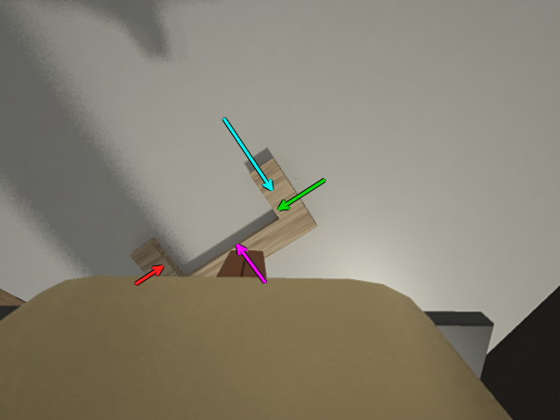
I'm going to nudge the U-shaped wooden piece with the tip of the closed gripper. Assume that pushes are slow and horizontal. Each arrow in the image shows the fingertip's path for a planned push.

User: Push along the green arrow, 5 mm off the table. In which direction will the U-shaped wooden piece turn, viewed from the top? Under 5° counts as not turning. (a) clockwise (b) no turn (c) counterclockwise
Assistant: b
